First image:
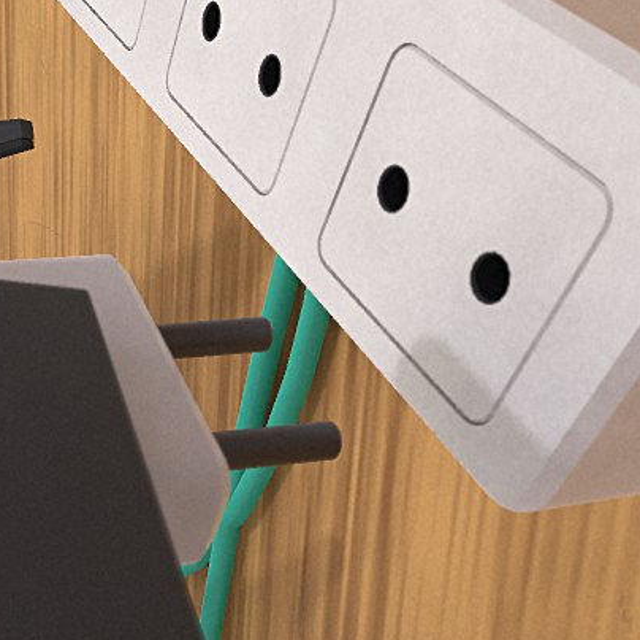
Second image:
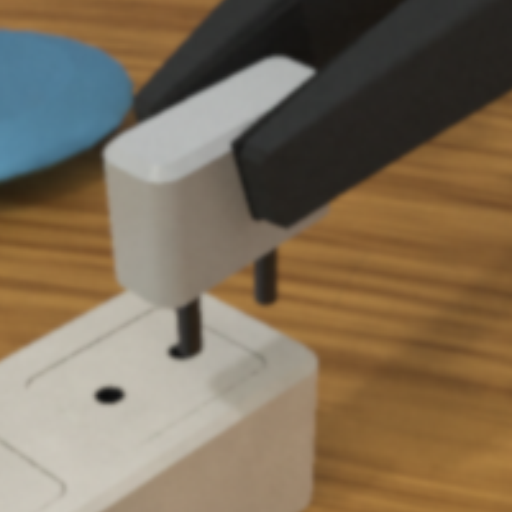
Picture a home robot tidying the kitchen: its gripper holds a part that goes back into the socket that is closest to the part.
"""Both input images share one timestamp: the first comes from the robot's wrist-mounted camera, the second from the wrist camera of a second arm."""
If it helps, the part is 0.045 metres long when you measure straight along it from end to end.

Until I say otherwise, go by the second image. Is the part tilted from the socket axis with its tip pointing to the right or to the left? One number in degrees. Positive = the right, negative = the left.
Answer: 1

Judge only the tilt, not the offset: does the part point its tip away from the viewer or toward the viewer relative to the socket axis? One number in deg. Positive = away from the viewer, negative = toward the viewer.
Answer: 6

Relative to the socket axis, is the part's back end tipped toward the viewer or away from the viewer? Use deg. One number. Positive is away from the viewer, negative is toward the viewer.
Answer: -6

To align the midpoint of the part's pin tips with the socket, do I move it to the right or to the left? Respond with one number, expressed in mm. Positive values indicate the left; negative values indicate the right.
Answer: 15.4

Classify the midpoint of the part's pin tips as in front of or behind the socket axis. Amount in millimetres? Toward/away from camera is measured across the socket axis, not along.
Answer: in front, 7.8 mm
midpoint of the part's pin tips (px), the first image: (298, 384)
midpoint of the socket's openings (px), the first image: (438, 231)
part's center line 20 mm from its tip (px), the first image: (138, 398)
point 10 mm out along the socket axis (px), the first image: (366, 235)
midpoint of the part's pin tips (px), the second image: (229, 324)
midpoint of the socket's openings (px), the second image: (146, 372)
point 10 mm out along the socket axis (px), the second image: (144, 329)
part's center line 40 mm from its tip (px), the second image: (223, 134)
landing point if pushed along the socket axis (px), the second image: (229, 395)
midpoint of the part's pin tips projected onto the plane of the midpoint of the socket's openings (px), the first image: (409, 372)

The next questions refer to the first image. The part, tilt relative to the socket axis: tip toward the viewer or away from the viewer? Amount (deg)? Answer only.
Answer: toward, 6°

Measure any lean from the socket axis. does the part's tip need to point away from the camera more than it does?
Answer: yes
